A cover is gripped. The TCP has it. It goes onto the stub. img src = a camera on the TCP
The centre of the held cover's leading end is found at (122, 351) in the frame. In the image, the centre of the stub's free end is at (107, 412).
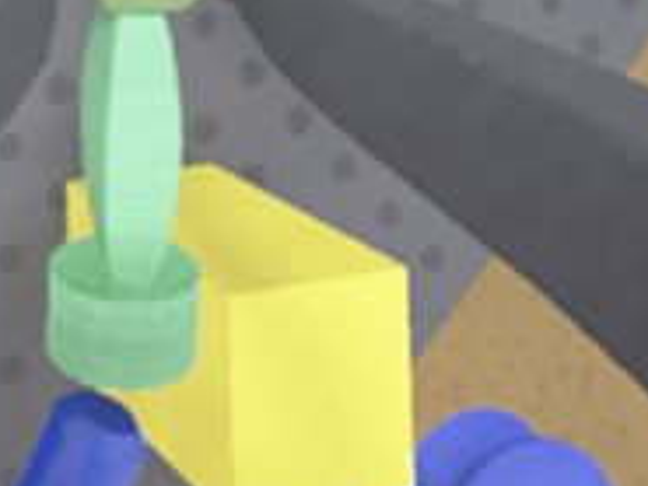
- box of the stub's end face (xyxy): [77, 389, 138, 436]
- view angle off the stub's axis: 62 degrees
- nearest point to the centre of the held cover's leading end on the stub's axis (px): (131, 363)
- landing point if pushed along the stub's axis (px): (99, 400)
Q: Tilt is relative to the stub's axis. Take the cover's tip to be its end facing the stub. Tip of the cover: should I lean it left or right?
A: Left.
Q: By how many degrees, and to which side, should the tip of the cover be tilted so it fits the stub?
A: 21° to the left
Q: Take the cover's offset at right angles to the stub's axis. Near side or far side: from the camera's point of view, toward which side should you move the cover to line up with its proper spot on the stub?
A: Near side
